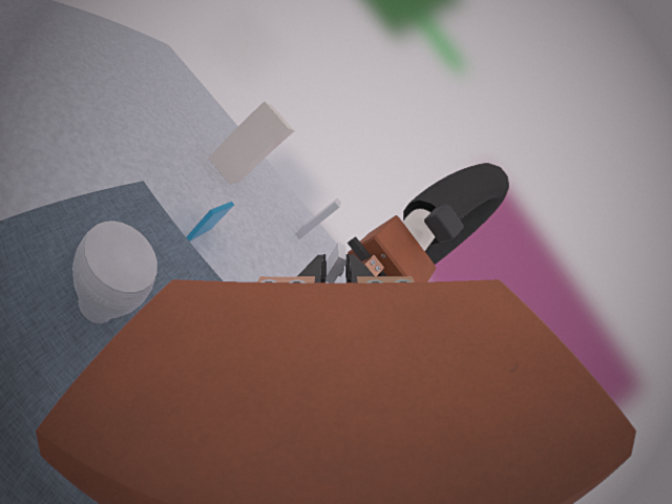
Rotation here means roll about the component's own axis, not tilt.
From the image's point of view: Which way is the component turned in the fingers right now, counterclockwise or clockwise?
clockwise
